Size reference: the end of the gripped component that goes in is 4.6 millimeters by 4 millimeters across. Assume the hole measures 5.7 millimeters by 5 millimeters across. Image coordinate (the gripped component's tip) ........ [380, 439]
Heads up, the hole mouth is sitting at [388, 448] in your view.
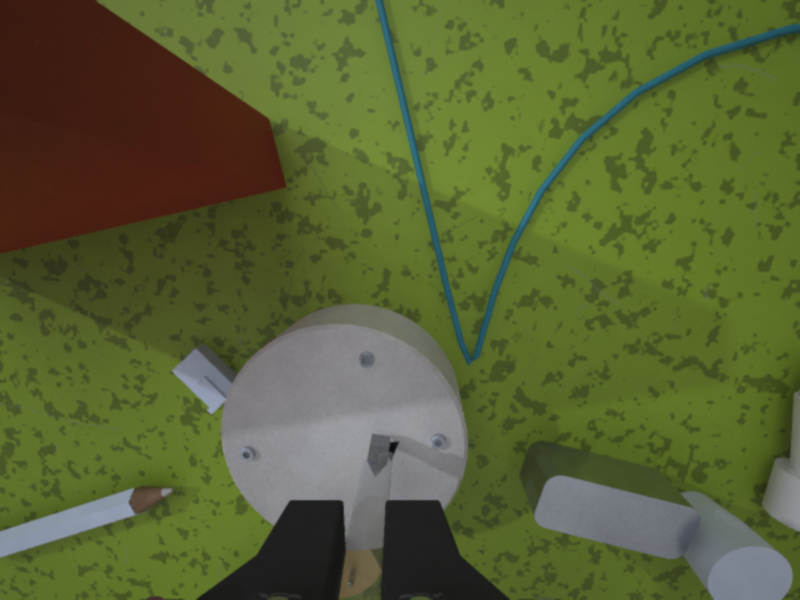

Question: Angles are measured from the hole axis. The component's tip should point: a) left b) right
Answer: b
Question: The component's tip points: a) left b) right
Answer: a
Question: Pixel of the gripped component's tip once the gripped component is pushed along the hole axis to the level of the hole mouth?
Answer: [382, 432]
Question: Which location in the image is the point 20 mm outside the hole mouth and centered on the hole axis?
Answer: [380, 503]
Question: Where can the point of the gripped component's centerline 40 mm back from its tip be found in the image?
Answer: [357, 591]
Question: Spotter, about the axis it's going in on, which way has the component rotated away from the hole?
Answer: Clockwise
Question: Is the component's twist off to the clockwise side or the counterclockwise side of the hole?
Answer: clockwise
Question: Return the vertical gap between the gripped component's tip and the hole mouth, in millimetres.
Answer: 3.1 mm
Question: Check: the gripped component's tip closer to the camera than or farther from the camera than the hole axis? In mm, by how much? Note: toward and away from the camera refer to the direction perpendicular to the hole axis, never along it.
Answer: Closer, 4.2 mm
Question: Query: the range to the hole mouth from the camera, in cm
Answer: 10.7 cm
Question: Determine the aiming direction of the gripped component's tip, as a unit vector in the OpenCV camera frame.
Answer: [0.04, -0.21, 0.98]
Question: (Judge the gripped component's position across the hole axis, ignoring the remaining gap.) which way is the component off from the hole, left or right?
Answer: left
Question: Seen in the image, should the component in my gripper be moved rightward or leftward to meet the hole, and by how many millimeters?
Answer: Rightward, 2.5 mm
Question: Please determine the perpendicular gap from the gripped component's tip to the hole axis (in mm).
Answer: 4.9 mm
